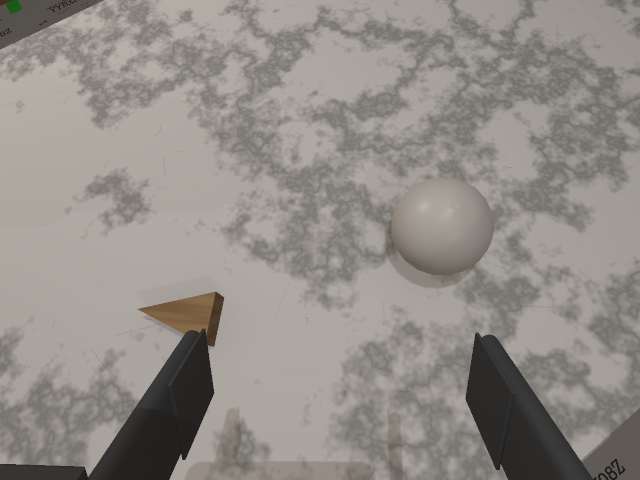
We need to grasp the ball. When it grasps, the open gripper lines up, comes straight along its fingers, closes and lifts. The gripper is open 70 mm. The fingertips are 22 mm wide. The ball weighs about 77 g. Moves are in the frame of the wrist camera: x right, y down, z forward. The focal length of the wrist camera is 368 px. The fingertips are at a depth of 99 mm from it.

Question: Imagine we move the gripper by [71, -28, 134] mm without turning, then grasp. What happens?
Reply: It's held firmly, and lifts cleanly.
